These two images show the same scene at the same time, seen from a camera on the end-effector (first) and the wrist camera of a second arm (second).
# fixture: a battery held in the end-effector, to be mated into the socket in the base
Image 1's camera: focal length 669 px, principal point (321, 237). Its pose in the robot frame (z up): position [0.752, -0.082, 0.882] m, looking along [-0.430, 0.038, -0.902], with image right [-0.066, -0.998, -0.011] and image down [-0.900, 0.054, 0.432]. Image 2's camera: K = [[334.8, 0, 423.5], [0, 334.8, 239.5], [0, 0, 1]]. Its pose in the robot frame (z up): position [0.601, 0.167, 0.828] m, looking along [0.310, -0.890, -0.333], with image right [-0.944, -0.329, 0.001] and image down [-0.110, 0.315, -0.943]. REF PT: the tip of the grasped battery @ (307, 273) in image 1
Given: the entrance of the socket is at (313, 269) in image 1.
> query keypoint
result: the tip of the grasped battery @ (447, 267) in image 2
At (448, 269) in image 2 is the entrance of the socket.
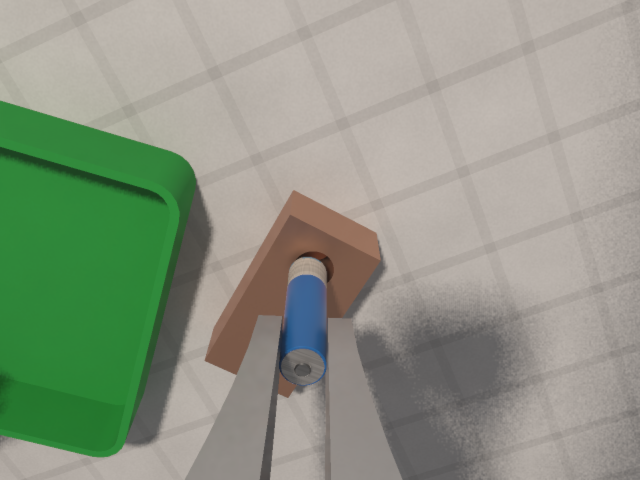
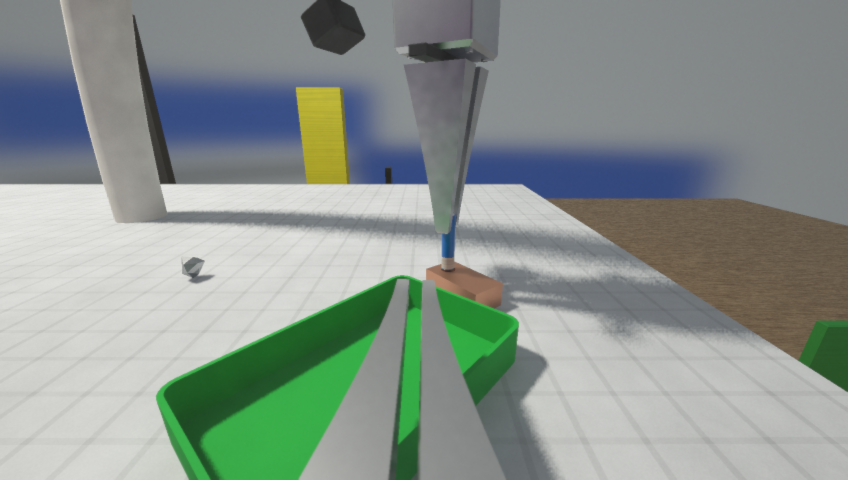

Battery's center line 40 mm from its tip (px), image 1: (303, 356)
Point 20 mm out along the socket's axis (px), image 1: (311, 307)
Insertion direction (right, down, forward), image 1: [0.01, -0.43, 0.90]
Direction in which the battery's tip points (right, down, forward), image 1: [0.01, -0.42, 0.91]
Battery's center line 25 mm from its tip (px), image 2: (448, 238)
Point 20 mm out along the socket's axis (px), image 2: (448, 245)
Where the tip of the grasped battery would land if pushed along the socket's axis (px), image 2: (447, 269)
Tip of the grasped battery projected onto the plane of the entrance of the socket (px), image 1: (307, 270)
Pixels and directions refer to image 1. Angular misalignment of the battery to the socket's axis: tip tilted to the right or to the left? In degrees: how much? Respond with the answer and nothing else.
0°
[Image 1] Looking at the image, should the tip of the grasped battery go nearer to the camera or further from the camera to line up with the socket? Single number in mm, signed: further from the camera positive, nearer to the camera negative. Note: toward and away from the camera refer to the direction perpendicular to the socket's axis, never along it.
-0.2
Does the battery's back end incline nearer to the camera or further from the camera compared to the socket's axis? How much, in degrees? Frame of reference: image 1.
Nearer, 1°
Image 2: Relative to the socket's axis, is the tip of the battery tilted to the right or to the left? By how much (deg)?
Right, 1°
